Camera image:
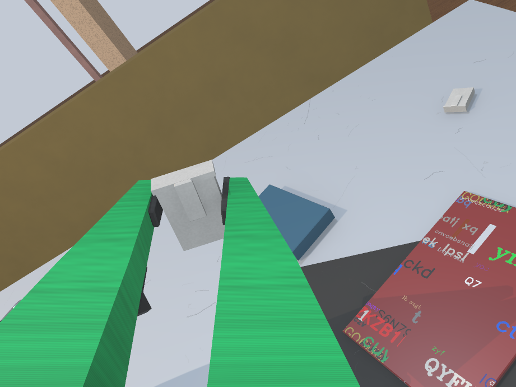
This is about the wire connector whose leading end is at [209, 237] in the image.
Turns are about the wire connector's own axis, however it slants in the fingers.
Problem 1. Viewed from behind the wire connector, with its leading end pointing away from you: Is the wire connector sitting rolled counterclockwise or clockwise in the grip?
Counterclockwise
